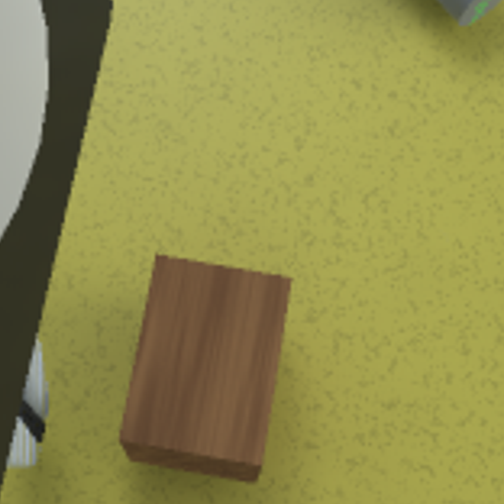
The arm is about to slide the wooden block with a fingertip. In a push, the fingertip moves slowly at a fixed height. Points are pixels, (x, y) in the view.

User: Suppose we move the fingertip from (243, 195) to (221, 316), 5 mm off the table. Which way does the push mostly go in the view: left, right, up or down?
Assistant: down

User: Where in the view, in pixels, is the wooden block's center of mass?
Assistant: (207, 373)

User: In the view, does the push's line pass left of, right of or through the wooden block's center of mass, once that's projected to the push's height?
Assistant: Through it

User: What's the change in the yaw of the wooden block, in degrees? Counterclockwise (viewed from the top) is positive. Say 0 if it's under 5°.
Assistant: 0
